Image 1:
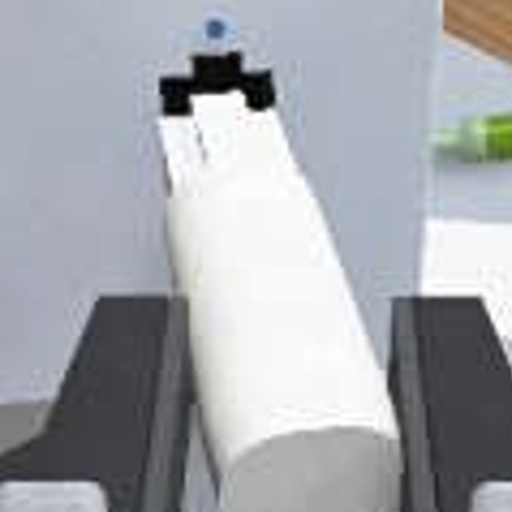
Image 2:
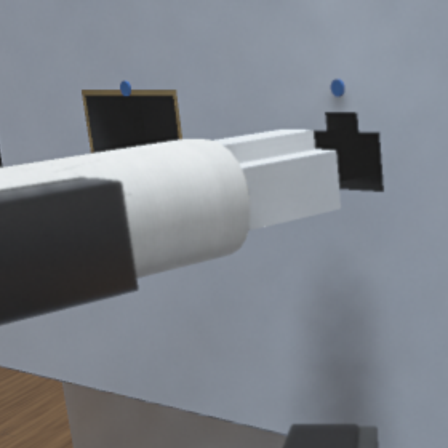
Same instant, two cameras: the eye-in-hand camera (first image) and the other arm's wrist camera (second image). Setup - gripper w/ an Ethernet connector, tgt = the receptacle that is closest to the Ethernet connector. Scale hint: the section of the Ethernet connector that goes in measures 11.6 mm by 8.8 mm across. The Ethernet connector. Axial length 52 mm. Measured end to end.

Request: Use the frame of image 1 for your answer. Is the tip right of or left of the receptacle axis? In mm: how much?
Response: 0.9 mm left

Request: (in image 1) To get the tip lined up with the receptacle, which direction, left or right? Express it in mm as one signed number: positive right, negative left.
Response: +0.9

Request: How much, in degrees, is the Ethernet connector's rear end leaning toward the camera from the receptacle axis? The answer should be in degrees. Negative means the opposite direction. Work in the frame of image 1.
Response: 0

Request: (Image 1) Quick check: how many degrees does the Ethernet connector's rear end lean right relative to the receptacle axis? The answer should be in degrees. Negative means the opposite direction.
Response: +2

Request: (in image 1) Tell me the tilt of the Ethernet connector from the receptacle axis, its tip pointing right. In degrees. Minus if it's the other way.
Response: -2

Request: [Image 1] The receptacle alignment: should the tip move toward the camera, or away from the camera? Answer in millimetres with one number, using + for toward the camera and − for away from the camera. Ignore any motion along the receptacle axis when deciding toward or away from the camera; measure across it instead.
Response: +1.0

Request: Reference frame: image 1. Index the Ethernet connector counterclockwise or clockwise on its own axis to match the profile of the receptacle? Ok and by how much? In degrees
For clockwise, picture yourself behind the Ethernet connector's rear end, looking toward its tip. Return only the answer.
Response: 0 degrees
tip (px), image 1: (218, 142)
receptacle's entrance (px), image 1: (218, 103)
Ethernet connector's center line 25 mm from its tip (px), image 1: (255, 279)
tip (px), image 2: (303, 177)
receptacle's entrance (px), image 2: (345, 160)
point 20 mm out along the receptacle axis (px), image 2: (219, 185)
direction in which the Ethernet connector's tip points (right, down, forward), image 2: [0.61, -0.31, 0.73]
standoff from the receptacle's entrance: 6.5 mm
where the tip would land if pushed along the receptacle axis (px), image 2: (341, 169)
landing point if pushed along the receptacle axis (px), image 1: (211, 113)
